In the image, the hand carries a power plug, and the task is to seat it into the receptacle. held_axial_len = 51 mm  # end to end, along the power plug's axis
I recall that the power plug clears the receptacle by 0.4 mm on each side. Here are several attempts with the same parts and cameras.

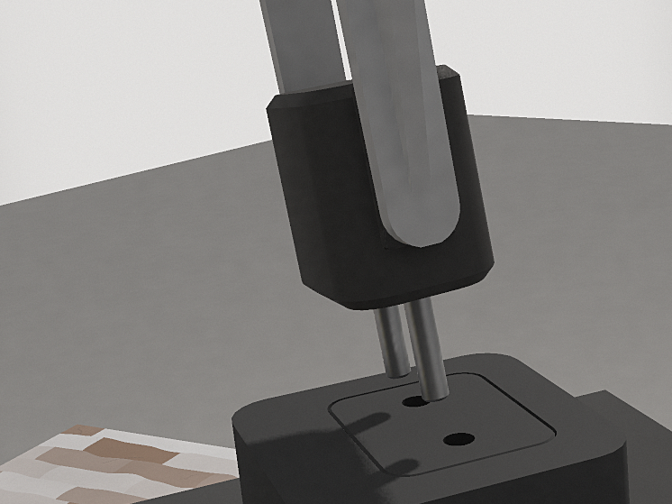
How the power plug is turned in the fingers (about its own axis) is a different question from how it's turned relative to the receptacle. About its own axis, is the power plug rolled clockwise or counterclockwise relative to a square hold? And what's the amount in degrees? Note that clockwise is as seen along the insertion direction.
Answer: clockwise, 1°
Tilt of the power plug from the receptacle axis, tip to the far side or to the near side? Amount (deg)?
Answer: near side, 5°
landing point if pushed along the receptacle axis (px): [420, 423]

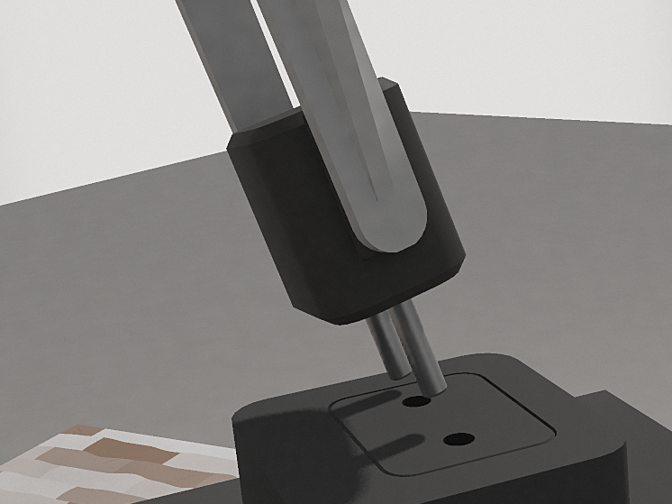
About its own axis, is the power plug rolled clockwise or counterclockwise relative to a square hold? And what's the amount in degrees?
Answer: clockwise, 4°
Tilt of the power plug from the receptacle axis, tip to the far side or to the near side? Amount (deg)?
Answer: near side, 5°
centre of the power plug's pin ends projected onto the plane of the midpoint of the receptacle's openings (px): [420, 406]

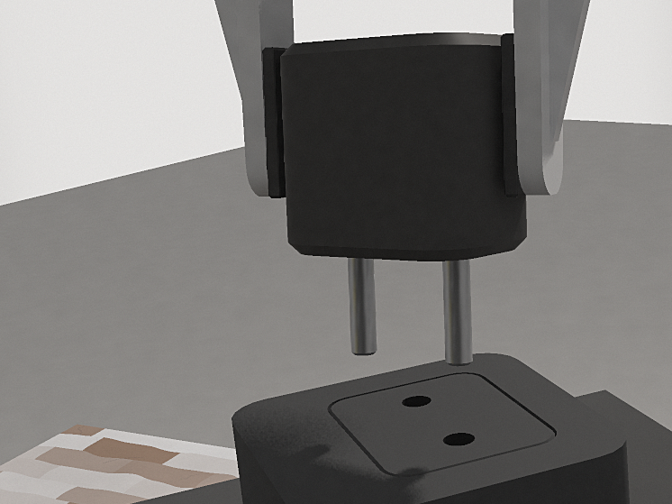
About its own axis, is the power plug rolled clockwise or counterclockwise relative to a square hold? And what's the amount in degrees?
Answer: clockwise, 13°
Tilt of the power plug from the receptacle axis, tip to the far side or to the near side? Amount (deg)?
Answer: near side, 9°
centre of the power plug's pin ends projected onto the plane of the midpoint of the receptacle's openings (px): [417, 429]

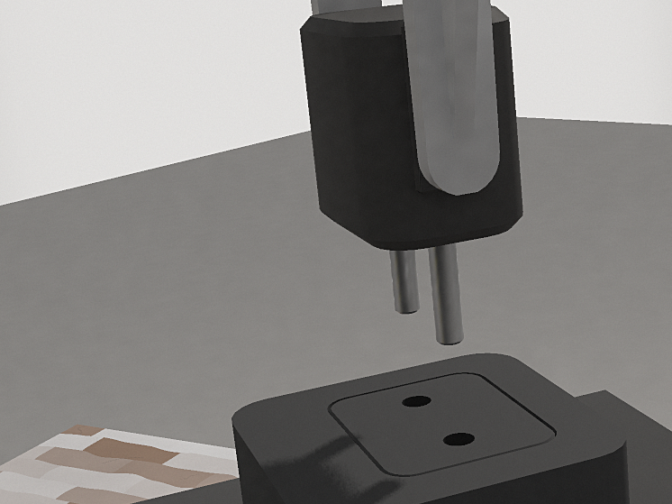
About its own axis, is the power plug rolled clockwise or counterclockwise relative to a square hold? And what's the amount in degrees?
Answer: 0°
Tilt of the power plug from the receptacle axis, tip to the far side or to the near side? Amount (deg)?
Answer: 0°
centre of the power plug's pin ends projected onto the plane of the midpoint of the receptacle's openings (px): [436, 419]

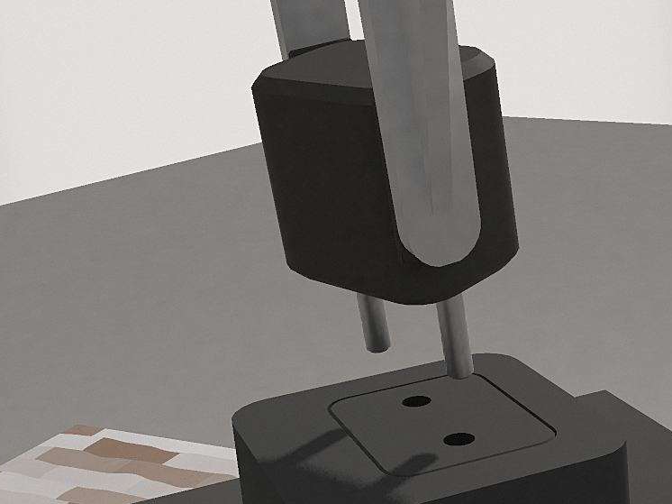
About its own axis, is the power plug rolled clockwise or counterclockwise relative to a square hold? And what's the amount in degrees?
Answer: counterclockwise, 24°
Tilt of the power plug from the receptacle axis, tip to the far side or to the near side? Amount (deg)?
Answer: far side, 7°
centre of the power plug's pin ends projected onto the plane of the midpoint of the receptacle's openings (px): [424, 419]

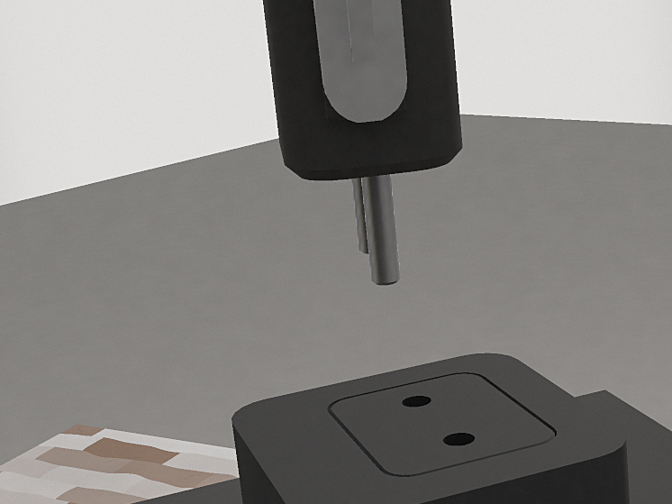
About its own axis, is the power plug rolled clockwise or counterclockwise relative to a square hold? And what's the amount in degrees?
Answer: counterclockwise, 1°
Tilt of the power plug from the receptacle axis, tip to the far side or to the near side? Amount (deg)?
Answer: 0°
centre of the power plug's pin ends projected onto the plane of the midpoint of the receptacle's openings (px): [396, 437]

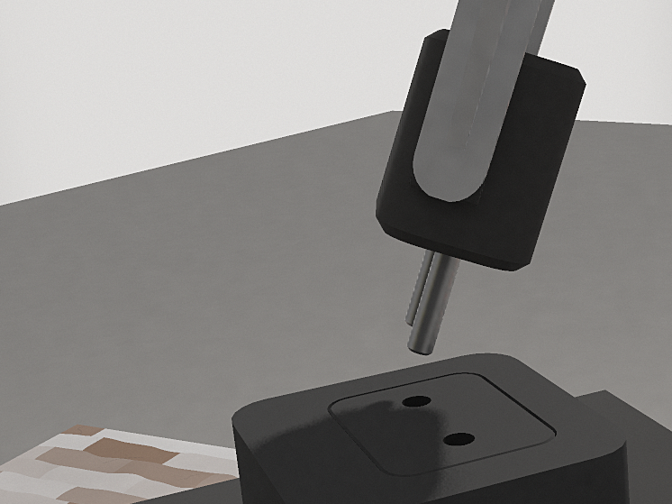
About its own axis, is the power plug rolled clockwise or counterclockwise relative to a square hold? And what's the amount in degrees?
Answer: counterclockwise, 9°
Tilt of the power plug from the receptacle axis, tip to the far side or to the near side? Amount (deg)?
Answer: near side, 6°
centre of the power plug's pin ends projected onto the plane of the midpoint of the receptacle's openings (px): [423, 402]

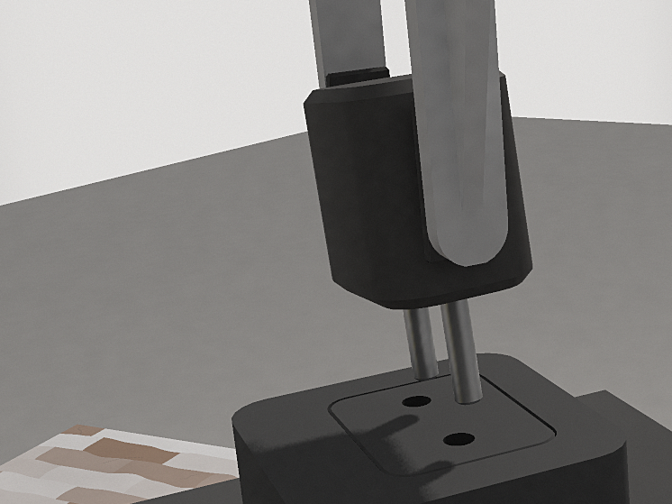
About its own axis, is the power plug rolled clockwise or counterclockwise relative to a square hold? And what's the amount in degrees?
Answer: 0°
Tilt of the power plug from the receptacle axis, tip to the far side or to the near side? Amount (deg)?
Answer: near side, 6°
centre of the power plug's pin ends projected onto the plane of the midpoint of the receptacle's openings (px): [450, 425]
